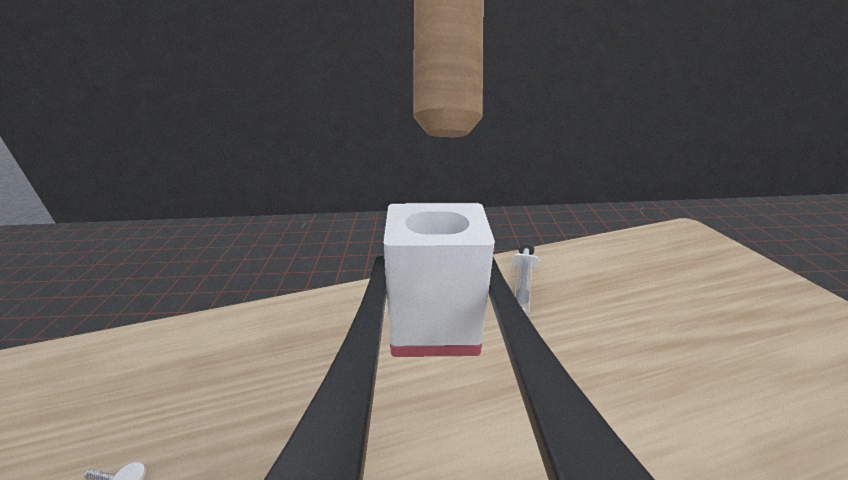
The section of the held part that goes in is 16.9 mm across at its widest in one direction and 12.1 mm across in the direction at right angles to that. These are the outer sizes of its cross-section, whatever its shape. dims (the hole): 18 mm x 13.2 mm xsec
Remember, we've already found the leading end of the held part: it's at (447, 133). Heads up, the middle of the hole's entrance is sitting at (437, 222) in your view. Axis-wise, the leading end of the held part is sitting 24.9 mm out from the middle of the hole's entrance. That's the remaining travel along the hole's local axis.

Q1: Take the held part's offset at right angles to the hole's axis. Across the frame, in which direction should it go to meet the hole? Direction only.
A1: left
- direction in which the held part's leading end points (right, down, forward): [0.00, 1.00, 0.03]
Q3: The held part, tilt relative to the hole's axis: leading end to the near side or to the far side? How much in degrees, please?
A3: 30.2° to the near side
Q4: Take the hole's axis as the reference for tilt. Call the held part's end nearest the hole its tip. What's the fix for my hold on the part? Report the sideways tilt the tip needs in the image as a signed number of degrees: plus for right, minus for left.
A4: -1.6°
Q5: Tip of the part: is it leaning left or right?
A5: Right.
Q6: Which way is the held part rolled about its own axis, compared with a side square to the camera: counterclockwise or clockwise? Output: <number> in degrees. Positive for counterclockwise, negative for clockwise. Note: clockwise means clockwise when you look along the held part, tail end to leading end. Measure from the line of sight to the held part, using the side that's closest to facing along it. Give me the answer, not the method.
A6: 14.0
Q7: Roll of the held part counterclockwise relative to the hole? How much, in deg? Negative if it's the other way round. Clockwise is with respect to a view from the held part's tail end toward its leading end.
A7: 9.2
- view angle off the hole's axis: 60.9°
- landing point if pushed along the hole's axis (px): (444, 222)
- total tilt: 30.2°
